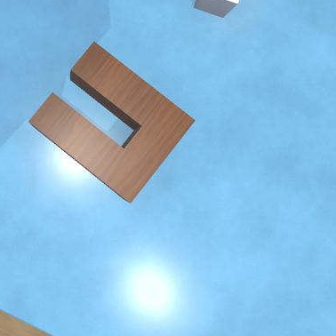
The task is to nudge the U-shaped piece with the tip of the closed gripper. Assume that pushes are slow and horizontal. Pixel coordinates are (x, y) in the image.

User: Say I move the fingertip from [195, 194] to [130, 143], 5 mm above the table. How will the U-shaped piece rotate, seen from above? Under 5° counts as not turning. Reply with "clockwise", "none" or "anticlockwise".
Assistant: none
